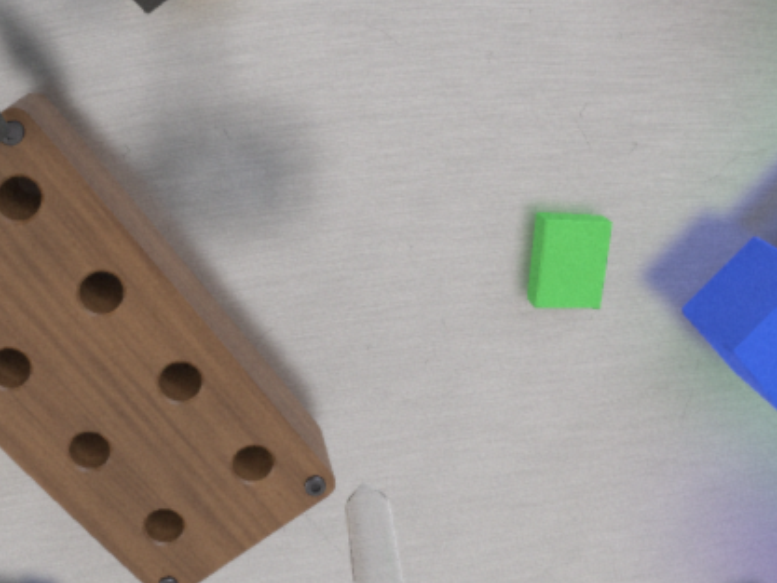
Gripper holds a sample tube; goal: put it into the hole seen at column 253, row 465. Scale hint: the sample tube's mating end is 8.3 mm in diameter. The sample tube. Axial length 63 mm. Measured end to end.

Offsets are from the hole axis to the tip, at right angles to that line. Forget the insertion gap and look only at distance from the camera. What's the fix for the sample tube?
Move it away from the camera.

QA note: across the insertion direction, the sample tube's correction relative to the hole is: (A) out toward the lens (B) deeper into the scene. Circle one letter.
B

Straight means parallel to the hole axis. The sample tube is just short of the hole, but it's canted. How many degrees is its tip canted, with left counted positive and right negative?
-6°

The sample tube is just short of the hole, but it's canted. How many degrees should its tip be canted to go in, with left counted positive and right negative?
+6°

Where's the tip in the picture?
(364, 486)

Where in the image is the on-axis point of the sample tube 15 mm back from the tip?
(370, 531)

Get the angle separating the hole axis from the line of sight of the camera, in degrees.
30°

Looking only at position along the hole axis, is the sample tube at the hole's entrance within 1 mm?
No

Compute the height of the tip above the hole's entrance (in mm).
66.0 mm
